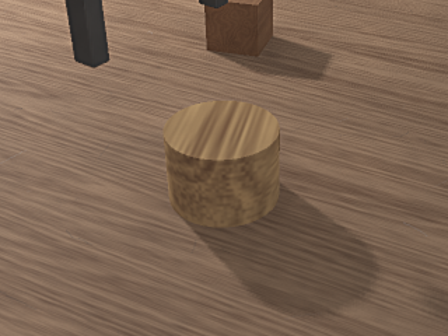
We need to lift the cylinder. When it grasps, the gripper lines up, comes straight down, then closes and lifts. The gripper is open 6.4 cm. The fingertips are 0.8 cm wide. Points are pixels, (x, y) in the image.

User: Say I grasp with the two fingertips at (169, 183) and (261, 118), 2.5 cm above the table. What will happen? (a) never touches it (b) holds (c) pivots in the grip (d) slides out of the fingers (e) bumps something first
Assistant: b
